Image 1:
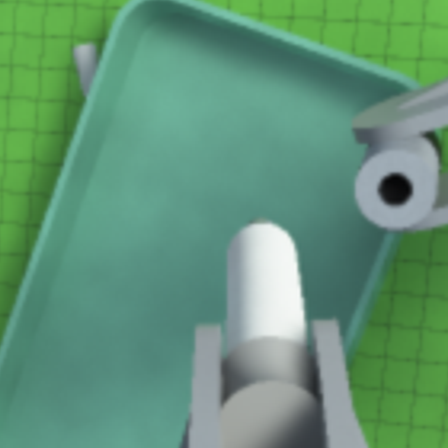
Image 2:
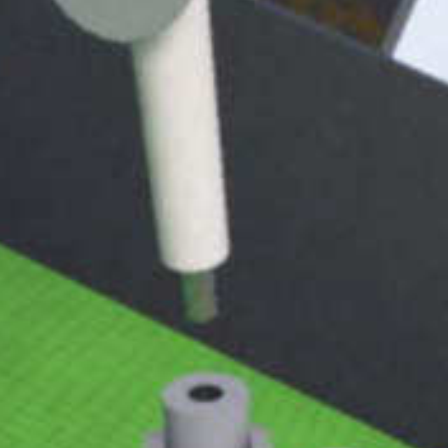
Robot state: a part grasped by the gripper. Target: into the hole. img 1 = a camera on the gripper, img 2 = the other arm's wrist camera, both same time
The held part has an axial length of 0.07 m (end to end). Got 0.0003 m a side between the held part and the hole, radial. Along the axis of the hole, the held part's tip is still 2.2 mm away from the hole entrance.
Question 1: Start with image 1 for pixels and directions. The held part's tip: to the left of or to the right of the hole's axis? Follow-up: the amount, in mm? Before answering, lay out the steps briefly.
Tip at x=259, y=231, hole at x=395, y=189
Gap along the axis ≈ 2.2 mm
Pushed straight in, it lands at x=262, y=227
Its miss has a component of 111.1 px left
Scale that way ≈ 6.18 px/mm
Offset = 111.1 / 6.18 = 18.0 mm
Final answer: left, 18.0 mm
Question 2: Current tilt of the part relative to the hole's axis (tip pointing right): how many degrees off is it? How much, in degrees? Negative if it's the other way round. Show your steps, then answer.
Tip at x=259, y=231
50 mm back along its center line: x=267, y=358
If it were straight, that would be at x=196, y=354
The difference has a component of 67.8 px right
At about 7.85 px/mm, that's 67.8 / 7.85 = 8.6 mm
Its tail end leans asin(8.6 / 50) = 10° that way, so its tip points left
Final answer: -10
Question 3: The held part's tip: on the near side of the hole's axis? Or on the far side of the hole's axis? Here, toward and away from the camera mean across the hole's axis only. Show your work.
Image 1: tip at x=259, y=231, hole at x=395, y=189
Image 2: tip at x=201, y=313, hole at x=205, y=393
Let g be the gap along the axis, d the offset away from image 1's camera, and s the offset to the right in image 1
s ≈ -18.0 mm
In image 1 it looks 11.0 mm out along the axis: 0.28 g + 0.95 d + 0.15 s = 11.0
In image 2 it looks 13.1 mm out along the axis: 0.87 g + 0.3 d - 0.39 s = 13.1
Solving: g = 2.2 mm, d = 13.8 mm
Final answer: far side
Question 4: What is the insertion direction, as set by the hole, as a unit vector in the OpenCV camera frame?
[0.18, -0.44, 0.88]
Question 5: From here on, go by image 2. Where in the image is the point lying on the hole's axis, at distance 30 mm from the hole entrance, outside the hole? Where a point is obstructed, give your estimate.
x=198, y=192
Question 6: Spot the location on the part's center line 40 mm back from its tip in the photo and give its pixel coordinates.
x=174, y=72
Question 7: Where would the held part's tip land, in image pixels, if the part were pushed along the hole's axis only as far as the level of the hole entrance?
x=201, y=325
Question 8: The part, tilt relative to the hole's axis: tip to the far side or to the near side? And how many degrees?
far side, 10°
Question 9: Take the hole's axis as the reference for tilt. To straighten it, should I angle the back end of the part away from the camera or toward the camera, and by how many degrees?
Away from the camera, 10 degrees
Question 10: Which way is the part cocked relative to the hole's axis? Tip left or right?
right
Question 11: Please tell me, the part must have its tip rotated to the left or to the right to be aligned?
To the left.
